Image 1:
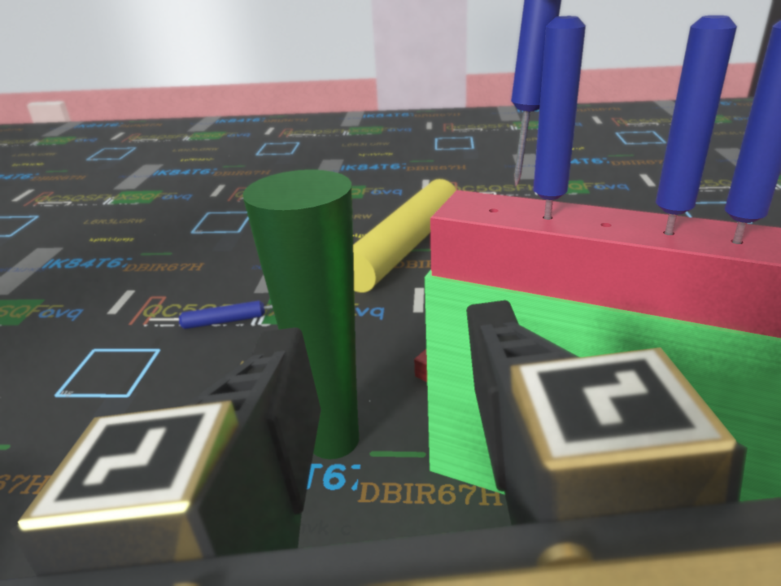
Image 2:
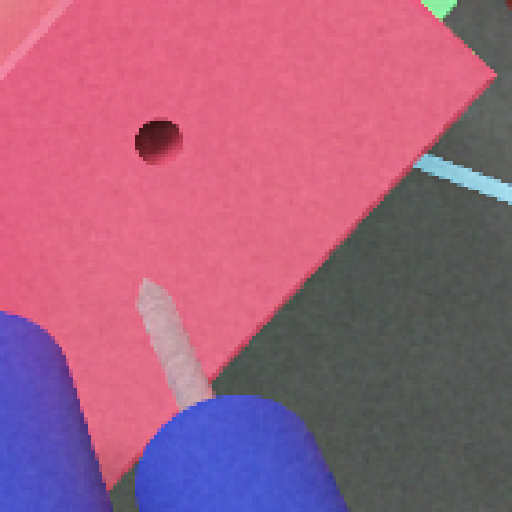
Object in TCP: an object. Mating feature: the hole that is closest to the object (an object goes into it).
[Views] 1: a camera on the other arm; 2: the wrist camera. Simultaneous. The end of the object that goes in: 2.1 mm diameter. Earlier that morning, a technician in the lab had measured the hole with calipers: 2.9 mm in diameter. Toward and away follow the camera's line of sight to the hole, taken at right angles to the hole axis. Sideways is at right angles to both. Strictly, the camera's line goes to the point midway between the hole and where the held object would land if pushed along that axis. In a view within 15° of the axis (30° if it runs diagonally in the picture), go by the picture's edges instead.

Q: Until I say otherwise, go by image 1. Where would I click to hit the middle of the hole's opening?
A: [493, 210]
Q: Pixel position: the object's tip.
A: [516, 186]
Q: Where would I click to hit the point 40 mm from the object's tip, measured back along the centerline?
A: [537, 40]
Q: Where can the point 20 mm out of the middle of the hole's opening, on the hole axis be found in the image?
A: [496, 146]
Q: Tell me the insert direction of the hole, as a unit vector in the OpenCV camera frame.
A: [0.05, 0.85, 0.52]
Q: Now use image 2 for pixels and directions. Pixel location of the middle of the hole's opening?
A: [159, 142]
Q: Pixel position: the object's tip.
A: [145, 280]
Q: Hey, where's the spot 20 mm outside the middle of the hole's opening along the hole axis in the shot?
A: [210, 242]
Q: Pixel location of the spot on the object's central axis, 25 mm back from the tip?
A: [232, 488]
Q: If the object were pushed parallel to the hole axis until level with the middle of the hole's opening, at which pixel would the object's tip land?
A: [128, 241]
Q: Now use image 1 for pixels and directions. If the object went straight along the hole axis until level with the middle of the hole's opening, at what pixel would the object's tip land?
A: [514, 209]
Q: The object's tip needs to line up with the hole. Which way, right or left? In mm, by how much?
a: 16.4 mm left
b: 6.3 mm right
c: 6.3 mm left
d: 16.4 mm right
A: c
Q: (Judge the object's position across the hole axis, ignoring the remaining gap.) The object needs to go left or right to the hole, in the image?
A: Left
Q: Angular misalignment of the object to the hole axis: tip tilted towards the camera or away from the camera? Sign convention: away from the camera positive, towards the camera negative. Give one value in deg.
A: -6
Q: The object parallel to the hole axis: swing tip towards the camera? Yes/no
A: no
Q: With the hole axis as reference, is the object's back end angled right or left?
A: right
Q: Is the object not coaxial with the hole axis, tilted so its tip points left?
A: yes
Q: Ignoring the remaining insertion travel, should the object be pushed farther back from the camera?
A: No.
